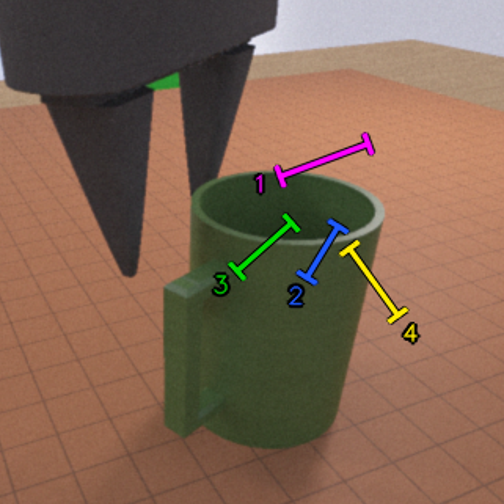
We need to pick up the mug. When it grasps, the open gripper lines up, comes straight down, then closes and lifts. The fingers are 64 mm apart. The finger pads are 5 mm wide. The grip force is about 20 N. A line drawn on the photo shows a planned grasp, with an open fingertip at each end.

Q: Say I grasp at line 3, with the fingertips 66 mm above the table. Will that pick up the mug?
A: Yes
